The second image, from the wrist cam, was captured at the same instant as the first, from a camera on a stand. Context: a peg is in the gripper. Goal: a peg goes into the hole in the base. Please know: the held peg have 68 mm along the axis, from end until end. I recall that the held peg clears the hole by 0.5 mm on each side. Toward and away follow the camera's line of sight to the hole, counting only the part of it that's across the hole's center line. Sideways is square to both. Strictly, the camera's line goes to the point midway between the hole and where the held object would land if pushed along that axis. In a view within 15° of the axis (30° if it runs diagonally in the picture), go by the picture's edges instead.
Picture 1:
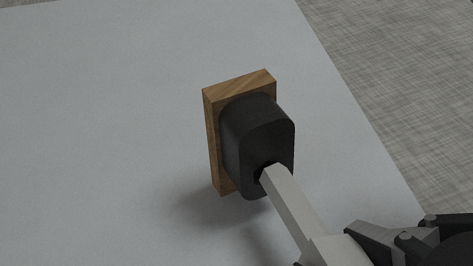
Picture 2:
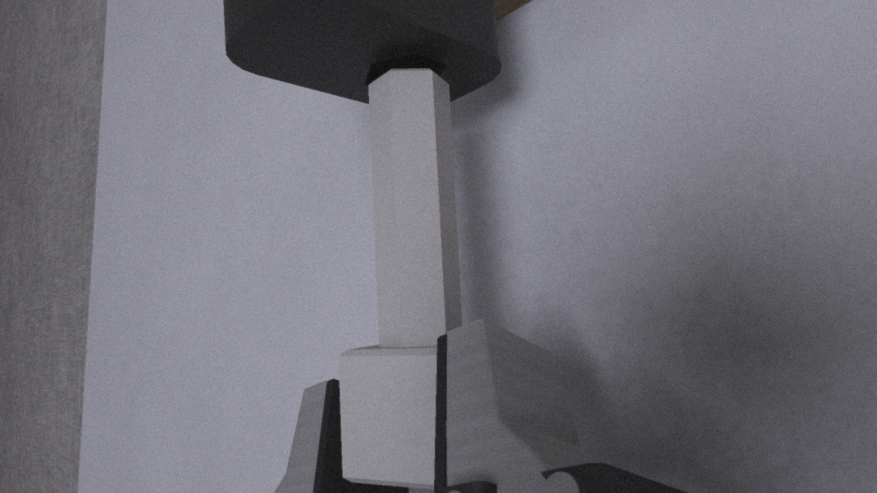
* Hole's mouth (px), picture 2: (406, 75)
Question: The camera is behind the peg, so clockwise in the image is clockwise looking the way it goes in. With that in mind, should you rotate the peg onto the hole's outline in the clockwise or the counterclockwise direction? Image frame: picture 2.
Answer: Rotate it in the counterclockwise direction.
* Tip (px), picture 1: (272, 173)
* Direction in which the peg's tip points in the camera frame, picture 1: [-0.38, -0.62, 0.69]
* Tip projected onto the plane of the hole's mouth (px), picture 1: (270, 170)
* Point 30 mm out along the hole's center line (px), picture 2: (421, 236)
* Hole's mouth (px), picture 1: (267, 173)
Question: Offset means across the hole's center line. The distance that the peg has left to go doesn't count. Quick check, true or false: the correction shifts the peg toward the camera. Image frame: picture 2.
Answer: False
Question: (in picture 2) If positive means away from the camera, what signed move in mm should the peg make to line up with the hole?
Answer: +2 mm
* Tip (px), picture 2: (408, 81)
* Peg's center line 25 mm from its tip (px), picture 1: (296, 211)
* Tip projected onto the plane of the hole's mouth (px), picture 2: (407, 70)
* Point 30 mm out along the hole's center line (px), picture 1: (300, 218)
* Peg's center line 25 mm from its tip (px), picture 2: (415, 219)
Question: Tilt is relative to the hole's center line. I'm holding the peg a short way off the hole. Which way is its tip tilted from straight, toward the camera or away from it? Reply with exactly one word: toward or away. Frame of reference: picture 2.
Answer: toward
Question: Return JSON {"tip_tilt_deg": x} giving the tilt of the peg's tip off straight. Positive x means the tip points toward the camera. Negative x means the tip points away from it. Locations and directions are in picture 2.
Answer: {"tip_tilt_deg": 3}
